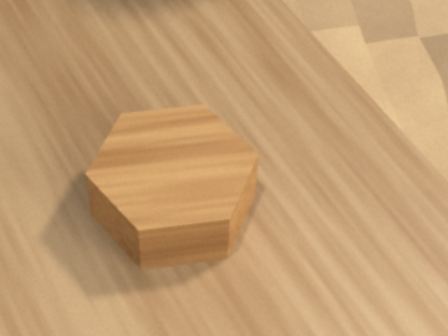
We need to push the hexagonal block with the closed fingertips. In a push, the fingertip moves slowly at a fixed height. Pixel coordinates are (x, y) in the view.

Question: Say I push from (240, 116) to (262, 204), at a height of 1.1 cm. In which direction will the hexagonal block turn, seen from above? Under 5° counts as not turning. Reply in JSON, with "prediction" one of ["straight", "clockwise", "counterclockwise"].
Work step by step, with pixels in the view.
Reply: In the view, it goes mostly down.
The center of mass is at (173, 185).
The push's line passes right of the center of mass.
Pushing down, right of the center of mass, turns it clockwise.
Answer: {"prediction": "clockwise"}
